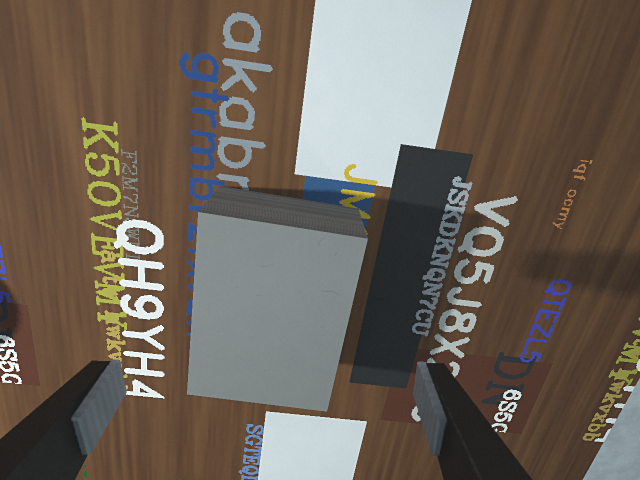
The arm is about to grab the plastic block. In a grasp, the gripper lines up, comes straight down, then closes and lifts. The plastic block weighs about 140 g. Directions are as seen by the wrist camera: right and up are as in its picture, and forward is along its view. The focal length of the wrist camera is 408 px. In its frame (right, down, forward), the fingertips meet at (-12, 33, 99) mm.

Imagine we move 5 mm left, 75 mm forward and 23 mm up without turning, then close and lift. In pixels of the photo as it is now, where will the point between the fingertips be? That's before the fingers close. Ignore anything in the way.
(278, 262)

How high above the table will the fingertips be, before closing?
8 mm

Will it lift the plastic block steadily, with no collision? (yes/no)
yes

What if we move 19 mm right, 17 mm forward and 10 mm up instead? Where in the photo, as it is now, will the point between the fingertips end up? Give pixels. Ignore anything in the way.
(345, 320)
